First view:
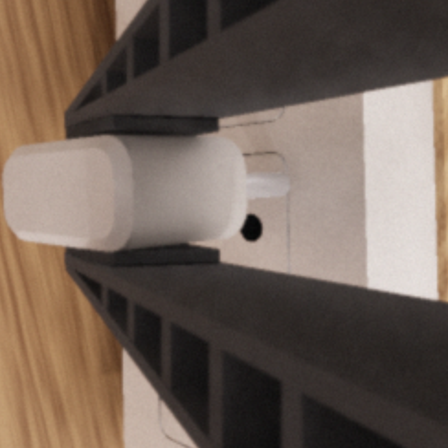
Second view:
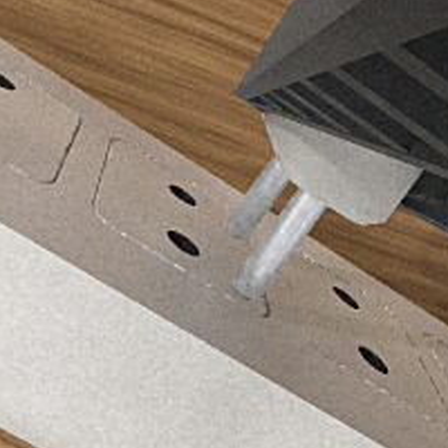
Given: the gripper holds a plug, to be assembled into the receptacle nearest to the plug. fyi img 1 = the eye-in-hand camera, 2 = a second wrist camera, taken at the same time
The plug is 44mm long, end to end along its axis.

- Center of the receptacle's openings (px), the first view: (214, 226)
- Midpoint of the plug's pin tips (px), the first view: (239, 184)
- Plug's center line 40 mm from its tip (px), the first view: (71, 192)
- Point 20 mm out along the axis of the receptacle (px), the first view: (140, 230)
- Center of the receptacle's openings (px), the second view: (183, 217)
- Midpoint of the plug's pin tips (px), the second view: (239, 260)
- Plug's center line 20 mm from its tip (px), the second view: (317, 150)
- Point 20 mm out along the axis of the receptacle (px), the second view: (257, 114)
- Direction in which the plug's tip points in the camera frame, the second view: [-0.56, 0.81, 0.15]
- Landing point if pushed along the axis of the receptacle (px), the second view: (231, 270)
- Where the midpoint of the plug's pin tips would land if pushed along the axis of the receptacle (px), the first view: (246, 184)
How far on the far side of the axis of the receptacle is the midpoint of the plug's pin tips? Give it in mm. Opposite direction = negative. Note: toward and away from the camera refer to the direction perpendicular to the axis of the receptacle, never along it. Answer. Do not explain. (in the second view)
-5.9
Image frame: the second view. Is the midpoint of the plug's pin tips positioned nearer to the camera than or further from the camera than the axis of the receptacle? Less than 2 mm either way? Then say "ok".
Nearer
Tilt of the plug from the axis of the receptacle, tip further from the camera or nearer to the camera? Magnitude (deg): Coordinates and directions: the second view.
Further, 1 degree
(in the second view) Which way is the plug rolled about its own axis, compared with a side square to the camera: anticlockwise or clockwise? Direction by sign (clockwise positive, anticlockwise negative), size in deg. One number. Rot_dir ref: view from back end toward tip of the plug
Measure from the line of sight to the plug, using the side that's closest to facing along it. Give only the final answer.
-18
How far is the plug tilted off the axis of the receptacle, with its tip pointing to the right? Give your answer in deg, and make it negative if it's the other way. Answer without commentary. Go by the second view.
1
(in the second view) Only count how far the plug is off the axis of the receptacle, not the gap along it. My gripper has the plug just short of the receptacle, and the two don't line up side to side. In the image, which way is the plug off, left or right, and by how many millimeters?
Right, 10.6 mm
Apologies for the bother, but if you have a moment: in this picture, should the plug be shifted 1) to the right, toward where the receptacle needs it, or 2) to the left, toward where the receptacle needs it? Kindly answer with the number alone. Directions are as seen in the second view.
2
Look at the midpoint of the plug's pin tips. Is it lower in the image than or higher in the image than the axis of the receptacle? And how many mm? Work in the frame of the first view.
Higher, 8.2 mm
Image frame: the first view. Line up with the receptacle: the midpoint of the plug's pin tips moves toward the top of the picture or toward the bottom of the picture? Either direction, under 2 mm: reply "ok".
Down
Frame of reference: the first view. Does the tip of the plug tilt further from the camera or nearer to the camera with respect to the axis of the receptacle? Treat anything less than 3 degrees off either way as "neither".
neither
